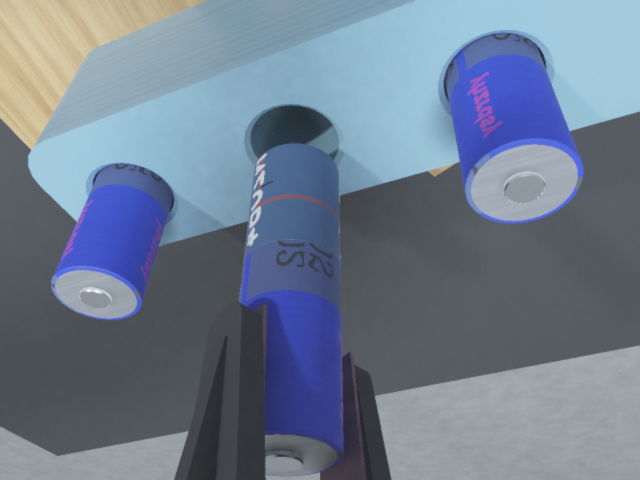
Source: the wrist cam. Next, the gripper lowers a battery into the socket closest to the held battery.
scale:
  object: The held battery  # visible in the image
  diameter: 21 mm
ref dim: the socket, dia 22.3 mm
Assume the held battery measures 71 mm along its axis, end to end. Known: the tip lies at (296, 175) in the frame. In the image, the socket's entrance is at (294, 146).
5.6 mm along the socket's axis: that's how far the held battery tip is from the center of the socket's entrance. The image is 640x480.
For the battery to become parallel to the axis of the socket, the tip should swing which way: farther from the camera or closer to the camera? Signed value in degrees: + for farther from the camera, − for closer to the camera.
1

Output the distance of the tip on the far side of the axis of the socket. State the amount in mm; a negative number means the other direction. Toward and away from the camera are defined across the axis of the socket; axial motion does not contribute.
4.4

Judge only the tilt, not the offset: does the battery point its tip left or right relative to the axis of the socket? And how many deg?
2 degrees left

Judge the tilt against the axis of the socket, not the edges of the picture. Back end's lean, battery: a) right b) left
a
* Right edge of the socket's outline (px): (338, 151)
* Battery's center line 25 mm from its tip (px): (292, 253)
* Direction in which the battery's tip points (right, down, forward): [0.01, -0.76, 0.65]
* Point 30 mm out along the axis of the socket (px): (284, 234)
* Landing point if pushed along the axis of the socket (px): (298, 160)
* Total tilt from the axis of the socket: 2 degrees
